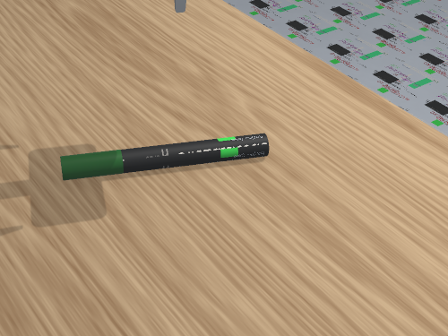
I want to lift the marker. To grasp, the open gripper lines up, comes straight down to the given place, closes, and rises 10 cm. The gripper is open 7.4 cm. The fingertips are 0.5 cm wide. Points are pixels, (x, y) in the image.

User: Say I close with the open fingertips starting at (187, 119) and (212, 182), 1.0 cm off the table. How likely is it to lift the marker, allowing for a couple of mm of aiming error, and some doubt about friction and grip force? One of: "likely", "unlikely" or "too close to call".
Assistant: too close to call
